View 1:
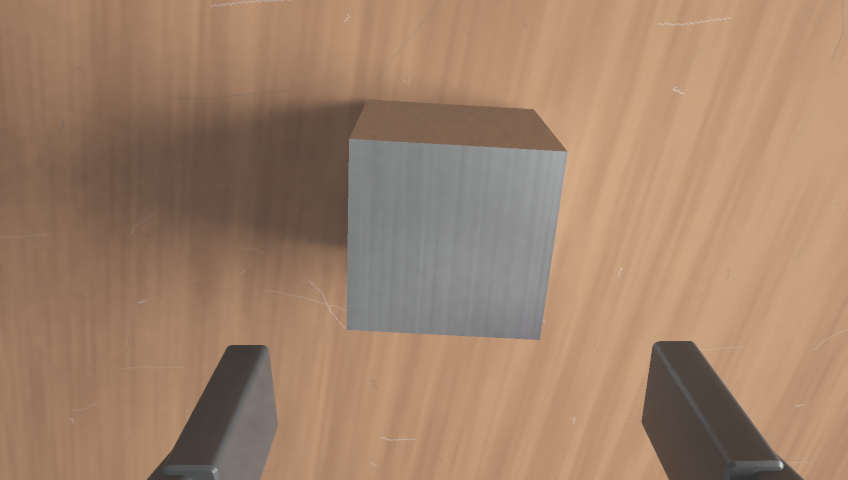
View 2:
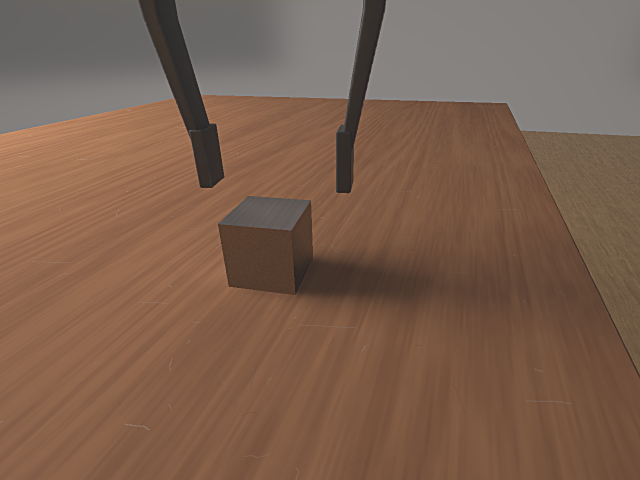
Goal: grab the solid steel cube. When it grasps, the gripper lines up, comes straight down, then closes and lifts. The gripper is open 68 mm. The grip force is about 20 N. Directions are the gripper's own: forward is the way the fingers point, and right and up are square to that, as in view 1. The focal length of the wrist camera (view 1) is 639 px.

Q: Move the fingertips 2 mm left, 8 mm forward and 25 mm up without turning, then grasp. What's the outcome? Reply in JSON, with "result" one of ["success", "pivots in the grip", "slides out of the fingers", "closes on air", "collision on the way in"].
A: {"result": "success"}

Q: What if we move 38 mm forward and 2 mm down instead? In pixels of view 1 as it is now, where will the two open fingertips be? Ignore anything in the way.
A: (309, 300) and (594, 297)

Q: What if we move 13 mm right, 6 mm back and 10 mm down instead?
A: (344, 449) and (722, 446)

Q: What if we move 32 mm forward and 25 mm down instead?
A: (313, 392) and (591, 390)

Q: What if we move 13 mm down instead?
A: (280, 442) and (637, 439)
